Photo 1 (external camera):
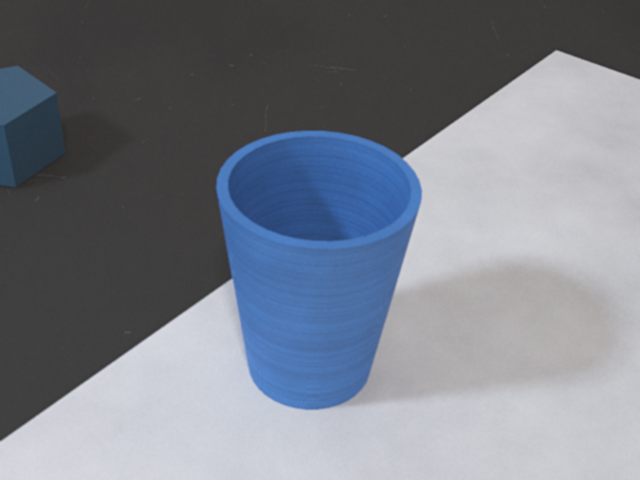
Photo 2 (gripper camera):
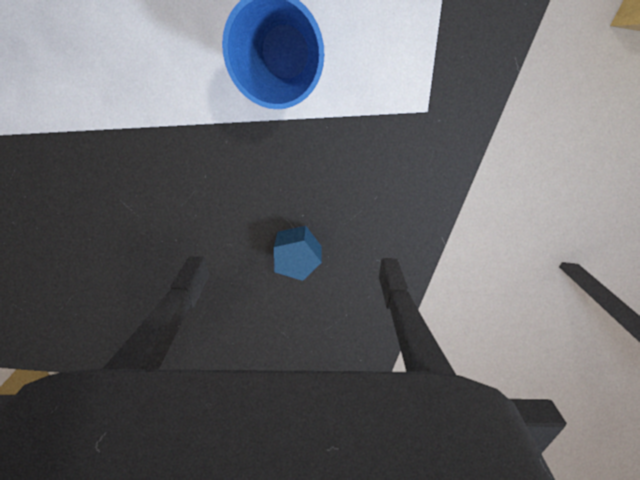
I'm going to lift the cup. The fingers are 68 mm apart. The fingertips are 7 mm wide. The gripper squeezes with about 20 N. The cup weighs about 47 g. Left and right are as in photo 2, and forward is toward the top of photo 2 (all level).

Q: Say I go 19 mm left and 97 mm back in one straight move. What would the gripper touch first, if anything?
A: Nothing
